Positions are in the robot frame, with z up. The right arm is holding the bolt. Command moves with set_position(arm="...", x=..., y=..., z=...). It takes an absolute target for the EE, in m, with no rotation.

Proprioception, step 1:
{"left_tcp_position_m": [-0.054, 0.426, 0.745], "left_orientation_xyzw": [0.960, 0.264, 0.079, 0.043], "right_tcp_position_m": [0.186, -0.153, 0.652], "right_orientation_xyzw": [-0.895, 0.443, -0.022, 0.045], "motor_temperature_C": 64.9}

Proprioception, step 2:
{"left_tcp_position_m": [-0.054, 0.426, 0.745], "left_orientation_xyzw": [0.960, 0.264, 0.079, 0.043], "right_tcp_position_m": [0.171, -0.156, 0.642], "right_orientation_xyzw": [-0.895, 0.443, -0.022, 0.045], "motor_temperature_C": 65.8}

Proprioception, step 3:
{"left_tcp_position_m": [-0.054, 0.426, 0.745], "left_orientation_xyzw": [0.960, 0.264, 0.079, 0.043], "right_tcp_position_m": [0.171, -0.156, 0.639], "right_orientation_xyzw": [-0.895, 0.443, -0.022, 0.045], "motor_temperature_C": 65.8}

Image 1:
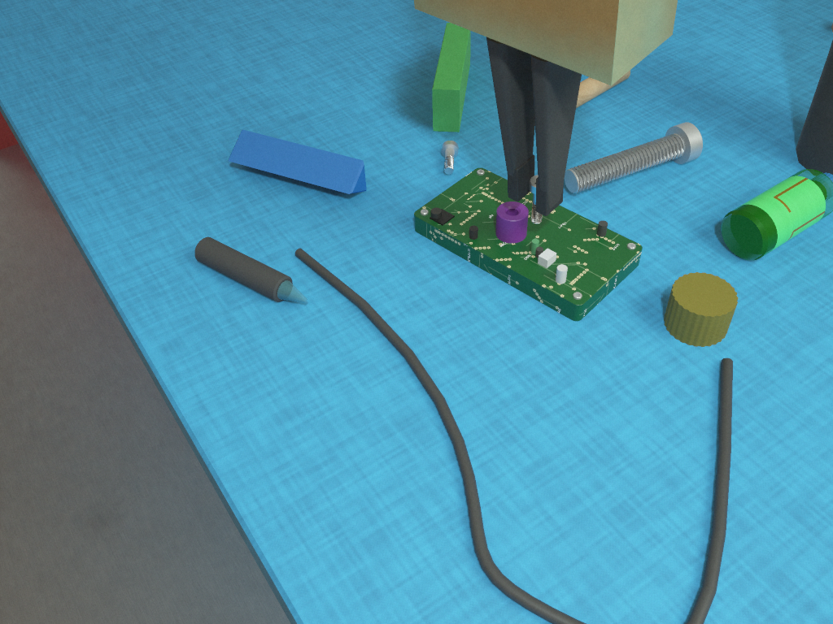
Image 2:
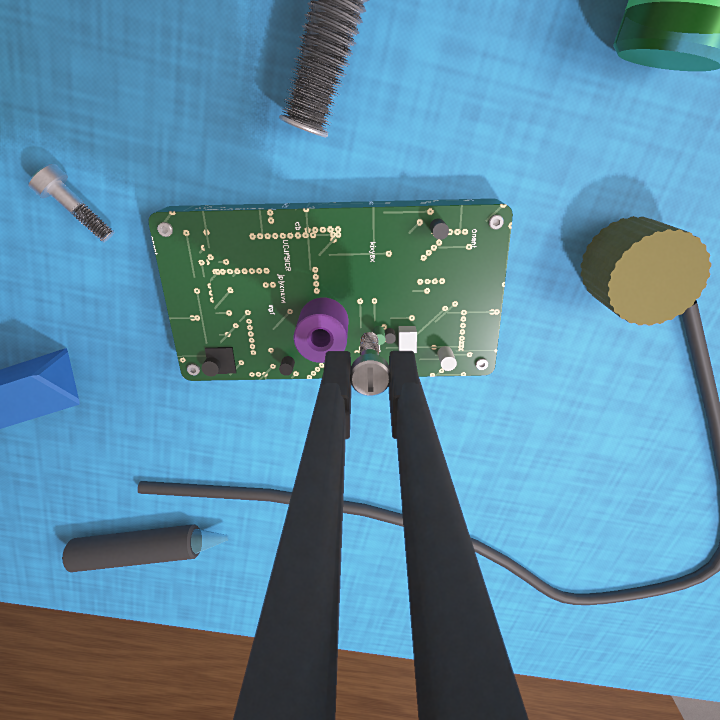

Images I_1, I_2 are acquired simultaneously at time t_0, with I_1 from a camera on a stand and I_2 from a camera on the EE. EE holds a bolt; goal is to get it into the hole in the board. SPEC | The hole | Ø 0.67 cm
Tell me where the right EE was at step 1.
[0.186, -0.153, 0.652]
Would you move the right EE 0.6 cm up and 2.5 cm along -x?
set_position(arm="right", x=0.146, y=-0.156, z=0.645)
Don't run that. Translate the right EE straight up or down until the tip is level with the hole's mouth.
set_position(arm="right", x=0.171, y=-0.156, z=0.638)
